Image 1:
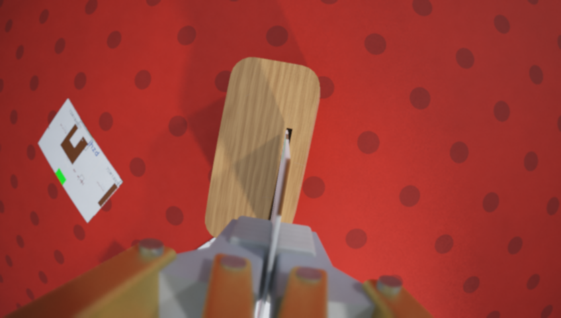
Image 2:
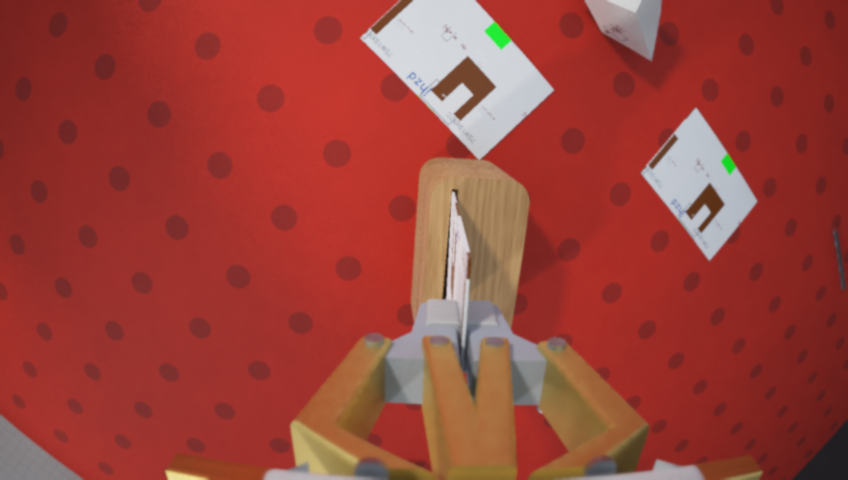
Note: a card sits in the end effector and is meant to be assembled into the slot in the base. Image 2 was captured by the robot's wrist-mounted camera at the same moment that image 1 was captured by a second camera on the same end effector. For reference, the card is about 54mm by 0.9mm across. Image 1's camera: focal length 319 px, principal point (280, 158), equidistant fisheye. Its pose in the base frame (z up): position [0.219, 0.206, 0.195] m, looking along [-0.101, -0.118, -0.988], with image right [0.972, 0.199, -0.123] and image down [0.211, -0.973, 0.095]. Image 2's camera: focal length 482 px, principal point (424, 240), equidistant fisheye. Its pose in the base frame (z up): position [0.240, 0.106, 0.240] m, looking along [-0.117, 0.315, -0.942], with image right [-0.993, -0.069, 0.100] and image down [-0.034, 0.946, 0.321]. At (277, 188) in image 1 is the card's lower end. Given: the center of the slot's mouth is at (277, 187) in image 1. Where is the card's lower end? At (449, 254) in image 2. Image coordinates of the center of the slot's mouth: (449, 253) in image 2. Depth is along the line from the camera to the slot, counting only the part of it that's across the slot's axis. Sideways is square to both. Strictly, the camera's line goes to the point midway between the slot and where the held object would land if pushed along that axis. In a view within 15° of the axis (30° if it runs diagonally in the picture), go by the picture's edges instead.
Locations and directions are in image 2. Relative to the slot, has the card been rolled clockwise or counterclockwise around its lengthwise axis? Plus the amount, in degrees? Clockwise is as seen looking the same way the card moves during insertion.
2° counterclockwise

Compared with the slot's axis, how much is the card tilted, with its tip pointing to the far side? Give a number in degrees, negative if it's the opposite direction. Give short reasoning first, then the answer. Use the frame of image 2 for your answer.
Tip at (449, 254)
50 mm back along its center line: (455, 302)
If it were straight, that would be at (472, 308)
The difference has a component of 11.7 px to the near side
At about 2.69 px/mm, that's 11.7 / 2.69 = 4.3 mm
Its rear end leans asin(4.3 / 50) = 5° that way, so its tip points to the far side
=> 5
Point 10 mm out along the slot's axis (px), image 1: (274, 191)
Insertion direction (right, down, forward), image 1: [0.12, -0.09, 0.99]
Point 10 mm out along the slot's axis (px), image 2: (453, 262)
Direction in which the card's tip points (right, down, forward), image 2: [0.01, -0.28, 0.96]
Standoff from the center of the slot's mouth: 1.3 mm
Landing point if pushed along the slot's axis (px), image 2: (449, 253)
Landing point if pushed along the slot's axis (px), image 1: (277, 187)
